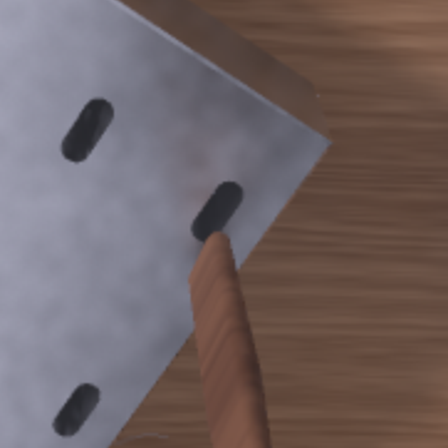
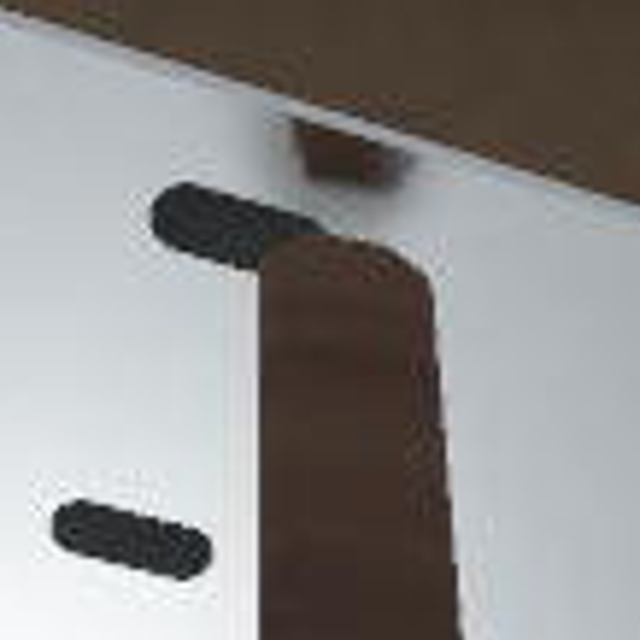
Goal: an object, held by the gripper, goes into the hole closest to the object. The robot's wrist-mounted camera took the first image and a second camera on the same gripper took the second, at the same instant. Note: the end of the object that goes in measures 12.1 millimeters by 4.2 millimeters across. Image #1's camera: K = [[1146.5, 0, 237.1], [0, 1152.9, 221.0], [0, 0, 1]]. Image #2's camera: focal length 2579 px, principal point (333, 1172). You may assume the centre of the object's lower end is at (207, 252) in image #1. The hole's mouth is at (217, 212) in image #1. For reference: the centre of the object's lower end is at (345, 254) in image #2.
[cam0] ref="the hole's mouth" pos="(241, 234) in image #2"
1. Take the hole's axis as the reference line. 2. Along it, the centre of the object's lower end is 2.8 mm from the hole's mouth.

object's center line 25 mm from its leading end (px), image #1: (218, 311)
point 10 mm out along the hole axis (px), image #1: (217, 232)
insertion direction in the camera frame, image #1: [-0.02, -0.36, 0.93]
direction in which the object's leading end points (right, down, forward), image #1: [-0.10, -0.36, 0.93]
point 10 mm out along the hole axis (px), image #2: (243, 316)
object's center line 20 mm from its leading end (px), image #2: (351, 410)
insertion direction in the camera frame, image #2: [-0.04, -0.79, 0.62]
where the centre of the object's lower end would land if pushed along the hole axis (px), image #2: (343, 232)
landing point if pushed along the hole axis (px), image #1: (207, 247)
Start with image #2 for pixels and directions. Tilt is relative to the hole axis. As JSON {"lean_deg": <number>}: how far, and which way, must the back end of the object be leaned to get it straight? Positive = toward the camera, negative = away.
{"lean_deg": -4.0}
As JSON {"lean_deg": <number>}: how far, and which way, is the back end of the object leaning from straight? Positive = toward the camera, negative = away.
{"lean_deg": 4.0}
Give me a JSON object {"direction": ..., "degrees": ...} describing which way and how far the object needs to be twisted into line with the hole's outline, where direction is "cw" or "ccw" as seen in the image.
{"direction": "cw", "degrees": 8.1}
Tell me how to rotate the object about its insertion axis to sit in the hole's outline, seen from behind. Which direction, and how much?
Clockwise, 8.1 degrees
